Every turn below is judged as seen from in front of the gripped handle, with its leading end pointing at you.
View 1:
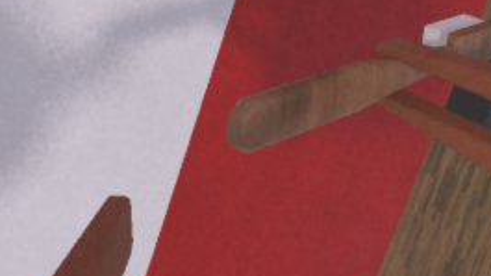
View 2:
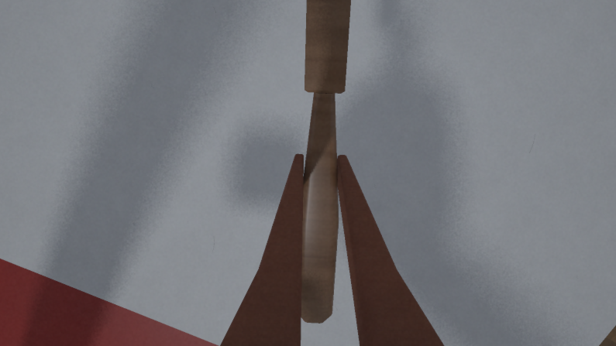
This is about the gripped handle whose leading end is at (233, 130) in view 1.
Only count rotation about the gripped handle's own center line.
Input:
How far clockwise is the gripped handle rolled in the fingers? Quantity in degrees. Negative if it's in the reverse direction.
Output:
-2
